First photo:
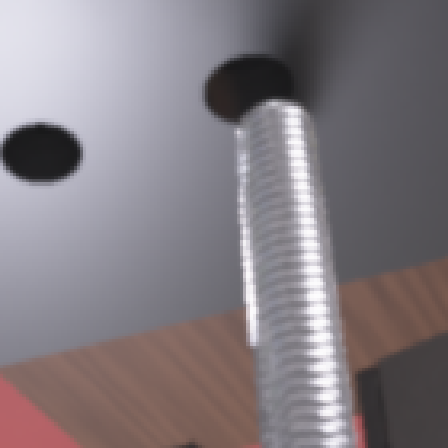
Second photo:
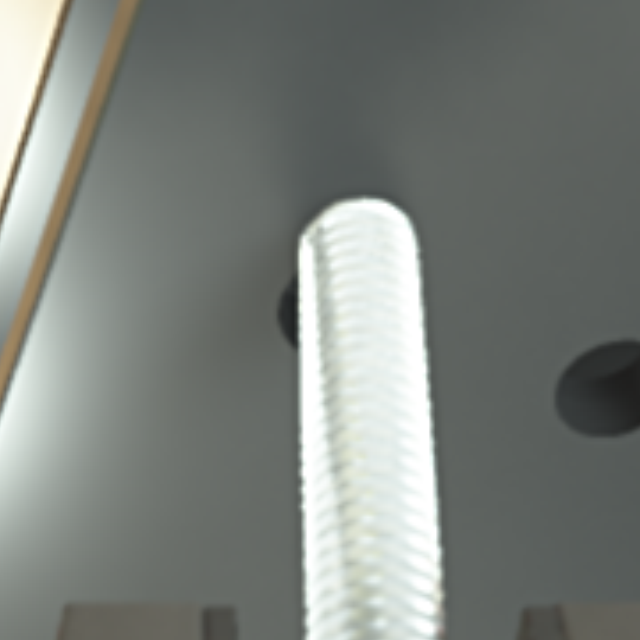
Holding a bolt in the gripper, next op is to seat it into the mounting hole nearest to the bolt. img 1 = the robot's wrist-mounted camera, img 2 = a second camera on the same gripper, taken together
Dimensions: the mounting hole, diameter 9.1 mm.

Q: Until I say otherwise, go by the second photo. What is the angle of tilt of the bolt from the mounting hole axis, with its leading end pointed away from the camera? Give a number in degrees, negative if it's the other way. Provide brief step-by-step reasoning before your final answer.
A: Leading end at (358, 243)
30 mm back along its center line: (372, 553)
If it were straight, that would be at (406, 522)
The difference has a component of 25.7 px further from the camera
At about 12.75 px/mm, that's 25.7 / 12.75 = 2.0 mm
Its rear end leans asin(2.0 / 30) = 4° that way, so its leading end points nearer to the camera
Final answer: -4
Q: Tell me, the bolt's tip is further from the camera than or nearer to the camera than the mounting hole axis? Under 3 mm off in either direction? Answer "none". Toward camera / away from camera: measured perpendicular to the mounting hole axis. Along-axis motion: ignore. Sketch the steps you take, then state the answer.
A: The second photo: leading end at (358, 243), mounting hole at (339, 310)
The first photo: leading end at (274, 130), mounting hole at (248, 90)
Let g be the gap along the axis, d the offset away from the second photo's camera, and s the offset to the right in the second photo
s ≈ 2.0 mm
In the second photo it looks -4.3 mm out along the axis: 0.56 g + 0.83 d - 0.01 s = -4.3
In the first photo it looks 4.3 mm out along the axis: 0.67 g - 0.54 d + 0.51 s = 4.3
Solving: g = 0.5 mm, d = -5.5 mm
Final answer: nearer
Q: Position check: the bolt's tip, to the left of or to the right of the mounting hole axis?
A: right
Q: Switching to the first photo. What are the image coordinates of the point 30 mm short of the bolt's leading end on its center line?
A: (297, 346)
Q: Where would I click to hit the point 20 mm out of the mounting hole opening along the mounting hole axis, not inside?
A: (260, 243)
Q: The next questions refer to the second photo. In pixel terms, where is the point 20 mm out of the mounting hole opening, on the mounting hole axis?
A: (366, 485)
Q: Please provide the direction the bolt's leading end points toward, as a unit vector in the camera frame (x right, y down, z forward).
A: [0.06, -0.78, 0.63]
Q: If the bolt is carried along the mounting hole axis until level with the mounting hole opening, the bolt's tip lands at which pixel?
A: (357, 239)
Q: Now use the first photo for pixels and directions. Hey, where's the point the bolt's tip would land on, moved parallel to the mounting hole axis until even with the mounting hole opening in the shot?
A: (273, 127)
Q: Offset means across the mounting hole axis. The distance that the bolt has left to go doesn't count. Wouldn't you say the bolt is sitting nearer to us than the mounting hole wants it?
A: No
